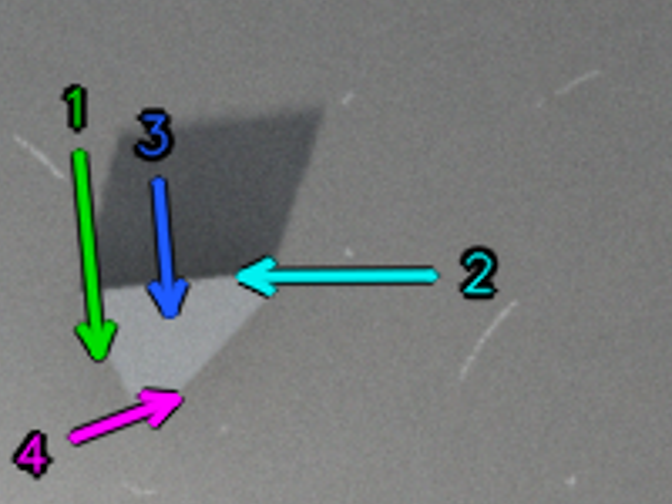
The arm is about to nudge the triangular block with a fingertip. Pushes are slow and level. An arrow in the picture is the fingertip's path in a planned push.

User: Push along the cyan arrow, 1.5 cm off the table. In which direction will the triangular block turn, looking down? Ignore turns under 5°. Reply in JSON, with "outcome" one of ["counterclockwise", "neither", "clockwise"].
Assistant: {"outcome": "counterclockwise"}
